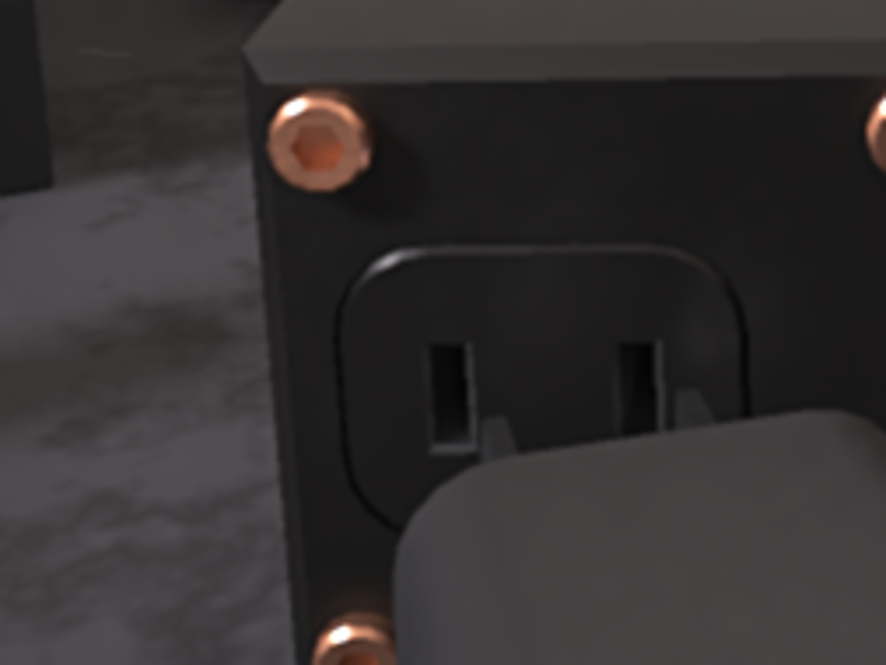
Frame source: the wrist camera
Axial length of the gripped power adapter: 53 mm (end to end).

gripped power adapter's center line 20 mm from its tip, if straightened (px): (549, 637)
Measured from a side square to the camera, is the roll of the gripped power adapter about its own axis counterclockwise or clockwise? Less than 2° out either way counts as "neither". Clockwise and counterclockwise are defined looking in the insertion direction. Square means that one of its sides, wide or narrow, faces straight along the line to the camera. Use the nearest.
clockwise
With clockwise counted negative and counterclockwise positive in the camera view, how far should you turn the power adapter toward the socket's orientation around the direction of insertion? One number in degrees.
+2°
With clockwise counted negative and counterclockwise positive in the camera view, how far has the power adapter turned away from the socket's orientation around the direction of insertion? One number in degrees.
-2°
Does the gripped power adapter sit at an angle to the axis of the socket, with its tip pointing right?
no
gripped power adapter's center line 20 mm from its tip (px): (666, 629)
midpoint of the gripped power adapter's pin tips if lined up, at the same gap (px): (535, 428)
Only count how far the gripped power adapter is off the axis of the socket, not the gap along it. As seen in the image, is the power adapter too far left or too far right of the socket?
Too far right
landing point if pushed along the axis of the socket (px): (597, 411)
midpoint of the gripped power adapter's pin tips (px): (590, 444)
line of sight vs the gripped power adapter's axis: 33°
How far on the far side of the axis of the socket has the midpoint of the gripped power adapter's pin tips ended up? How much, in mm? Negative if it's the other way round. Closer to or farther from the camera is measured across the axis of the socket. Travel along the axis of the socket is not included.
0.2
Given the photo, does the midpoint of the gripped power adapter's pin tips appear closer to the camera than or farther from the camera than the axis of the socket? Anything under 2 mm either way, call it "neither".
neither
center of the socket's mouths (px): (543, 396)
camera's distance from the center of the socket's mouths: 13.7 cm
